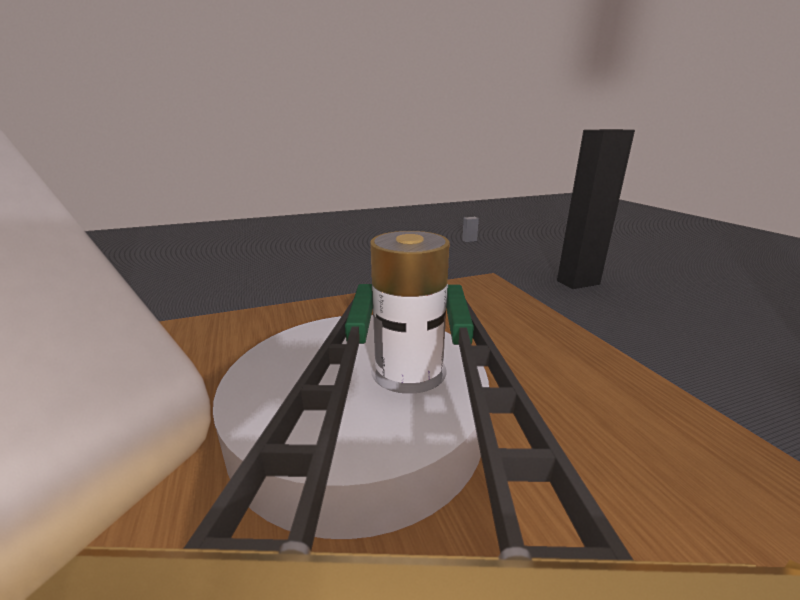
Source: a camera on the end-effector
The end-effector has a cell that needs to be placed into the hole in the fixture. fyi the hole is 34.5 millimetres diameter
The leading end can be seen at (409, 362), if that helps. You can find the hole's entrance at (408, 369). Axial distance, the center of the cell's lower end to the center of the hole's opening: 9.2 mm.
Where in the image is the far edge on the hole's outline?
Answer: (408, 351)
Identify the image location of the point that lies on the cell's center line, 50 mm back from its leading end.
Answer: (409, 265)
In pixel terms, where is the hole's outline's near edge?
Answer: (408, 391)
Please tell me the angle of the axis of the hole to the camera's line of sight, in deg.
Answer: 55 degrees
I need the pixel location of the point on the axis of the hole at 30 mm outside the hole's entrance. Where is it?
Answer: (409, 317)
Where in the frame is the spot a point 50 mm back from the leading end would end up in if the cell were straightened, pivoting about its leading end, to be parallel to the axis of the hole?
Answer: (409, 265)
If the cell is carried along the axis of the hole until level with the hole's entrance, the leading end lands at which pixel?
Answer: (409, 378)
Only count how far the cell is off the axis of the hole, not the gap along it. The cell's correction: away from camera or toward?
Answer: Away from the camera.
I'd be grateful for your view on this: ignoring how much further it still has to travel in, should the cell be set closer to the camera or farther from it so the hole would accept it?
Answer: farther
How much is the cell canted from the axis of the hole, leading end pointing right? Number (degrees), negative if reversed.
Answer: 0
